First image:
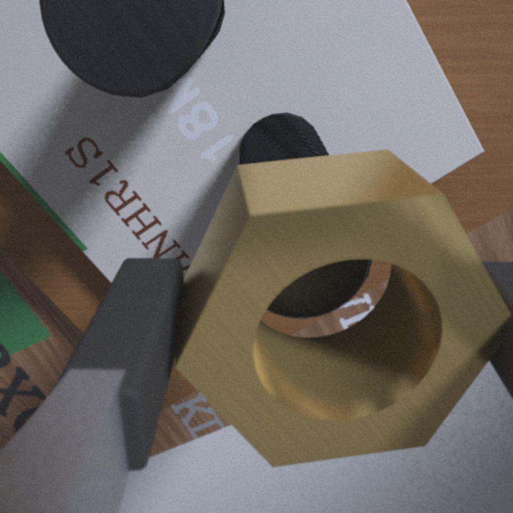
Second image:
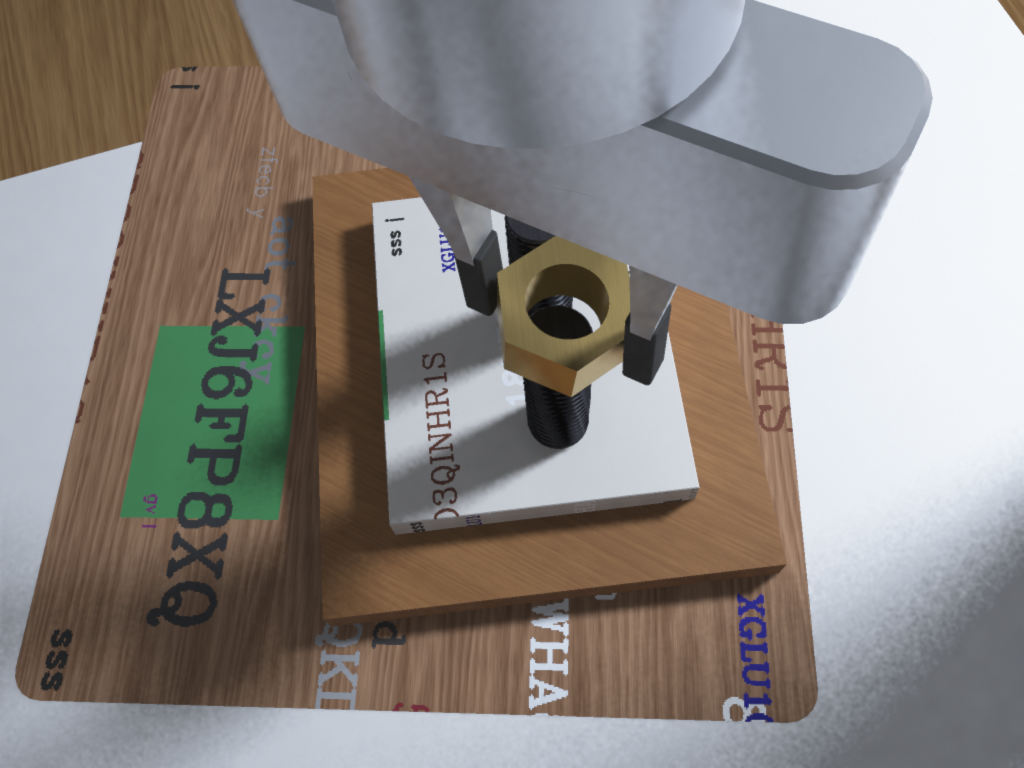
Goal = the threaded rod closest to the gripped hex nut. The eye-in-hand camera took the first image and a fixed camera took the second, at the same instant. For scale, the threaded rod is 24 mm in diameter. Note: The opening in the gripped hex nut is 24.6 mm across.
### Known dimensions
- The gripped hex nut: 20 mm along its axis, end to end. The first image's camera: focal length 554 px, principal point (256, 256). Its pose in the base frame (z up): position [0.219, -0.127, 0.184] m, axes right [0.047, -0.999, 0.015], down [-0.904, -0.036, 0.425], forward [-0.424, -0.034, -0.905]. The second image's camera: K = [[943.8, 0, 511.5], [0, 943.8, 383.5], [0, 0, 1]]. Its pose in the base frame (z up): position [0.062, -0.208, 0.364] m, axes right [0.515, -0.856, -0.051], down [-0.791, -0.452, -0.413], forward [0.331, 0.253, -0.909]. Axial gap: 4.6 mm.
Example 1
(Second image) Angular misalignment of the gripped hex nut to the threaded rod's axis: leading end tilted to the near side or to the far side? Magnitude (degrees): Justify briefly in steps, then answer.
If it were straight, the gripped hex nut would be seen about 28° from end-on
It's seen about 25° from end-on
Its back end leans 28 - 25 = 3° to the near side, so its leading end points to the far side
=> Far side, 3°

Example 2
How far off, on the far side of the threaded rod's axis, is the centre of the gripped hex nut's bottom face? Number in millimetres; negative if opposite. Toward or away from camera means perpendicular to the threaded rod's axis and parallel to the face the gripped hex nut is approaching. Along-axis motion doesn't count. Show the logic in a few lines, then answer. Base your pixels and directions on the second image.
The second image: leading end at (561, 330), threaded rod at (556, 336)
The first image: leading end at (316, 273), threaded rod at (303, 262)
Let g be the gap along the axis, d the offset away from the second image's camera, and s the offset to the right in the second image
s ≈ 1.6 mm
In the second image it looks 1.6 mm out along the axis: 0.46 g + 0.89 d - 0.01 s = 1.6
In the first image it looks 2.1 mm out along the axis: 0.44 g - 0.87 d - 0.23 s = 2.1
Solving: g = 4.5 mm, d = -0.5 mm
=> -0.5

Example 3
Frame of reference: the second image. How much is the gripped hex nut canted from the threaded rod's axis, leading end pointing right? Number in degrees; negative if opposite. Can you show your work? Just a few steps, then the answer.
Leading end at (561, 330)
20 mm back along its center line: (566, 301)
If it were straight, that would be at (561, 298)
The difference has a component of 5.2 px right
At about 3.45 px/mm, that's 5.2 / 3.45 = 1.5 mm
Its back end leans asin(1.5 / 20) = 4° that way, so its leading end points left
=> -4

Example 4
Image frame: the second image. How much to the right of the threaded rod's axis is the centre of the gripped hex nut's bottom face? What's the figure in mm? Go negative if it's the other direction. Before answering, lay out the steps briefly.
Leading end at (561, 330), threaded rod at (556, 336)
Gap along the axis ≈ 4.6 mm
Pushed straight on, it lands at (561, 337)
Its miss has a component of 5.0 px right
Scale that way ≈ 3.18 px/mm
Offset = 5.0 / 3.18 = 1.6 mm
=> 1.6
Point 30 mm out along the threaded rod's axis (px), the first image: (327, 371)
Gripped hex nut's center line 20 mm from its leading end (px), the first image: (348, 343)
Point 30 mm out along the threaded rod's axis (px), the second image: (556, 288)
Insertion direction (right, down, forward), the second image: [0.05, 0.41, 0.91]
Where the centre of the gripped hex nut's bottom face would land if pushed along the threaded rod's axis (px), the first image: (313, 260)
